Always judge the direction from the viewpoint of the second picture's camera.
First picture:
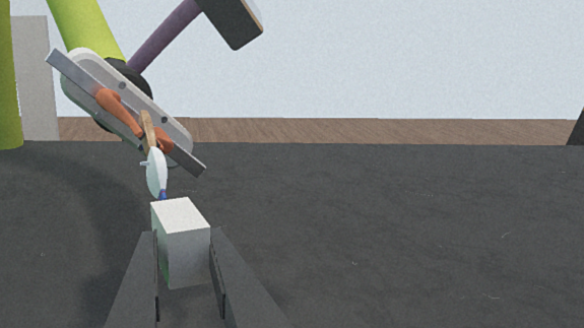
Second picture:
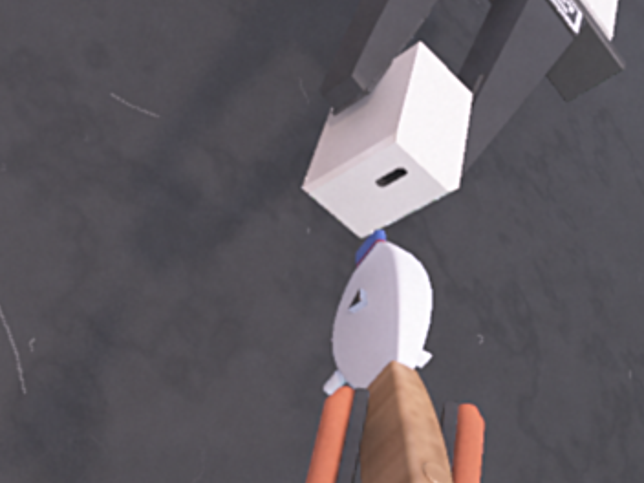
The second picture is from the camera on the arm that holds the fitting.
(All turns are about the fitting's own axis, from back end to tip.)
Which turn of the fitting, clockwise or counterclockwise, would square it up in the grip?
counterclockwise
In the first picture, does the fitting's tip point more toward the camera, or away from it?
toward
